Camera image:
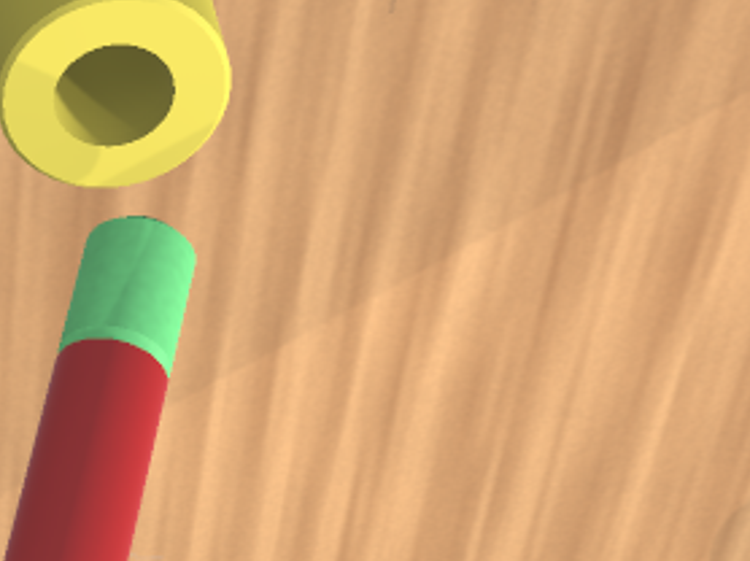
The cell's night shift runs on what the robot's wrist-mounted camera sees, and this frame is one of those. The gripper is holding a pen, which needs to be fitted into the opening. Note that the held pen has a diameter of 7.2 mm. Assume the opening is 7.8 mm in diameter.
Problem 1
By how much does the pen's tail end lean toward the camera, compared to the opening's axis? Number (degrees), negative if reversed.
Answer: -10

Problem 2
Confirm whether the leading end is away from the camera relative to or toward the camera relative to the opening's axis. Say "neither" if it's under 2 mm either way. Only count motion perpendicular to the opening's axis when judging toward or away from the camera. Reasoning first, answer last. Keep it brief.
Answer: Leading end at (143, 242), opening at (114, 96)
Gap along the axis ≈ 5.1 mm
Pushed straight in, it lands at (133, 196)
Its miss has a component of 101.9 px away from the camera
Scale that way ≈ 12.38 px/mm
Offset = 101.9 / 12.38 = 8.2 mm
Final answer: Away

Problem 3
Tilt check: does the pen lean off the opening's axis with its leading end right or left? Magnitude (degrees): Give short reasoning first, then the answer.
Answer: Leading end at (143, 242)
20 mm back along its center line: (83, 489)
If it were straight, that would be at (186, 445)
The difference has a component of 111.8 px left
At about 16.85 px/mm, that's 111.8 / 16.85 = 6.6 mm
Its tail end leans asin(6.6 / 20) = 19° that way, so its leading end points right
Final answer: 19° right

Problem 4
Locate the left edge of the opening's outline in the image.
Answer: (54, 110)

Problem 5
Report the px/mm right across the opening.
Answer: 15.7

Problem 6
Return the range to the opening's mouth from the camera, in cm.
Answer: 15.8 cm
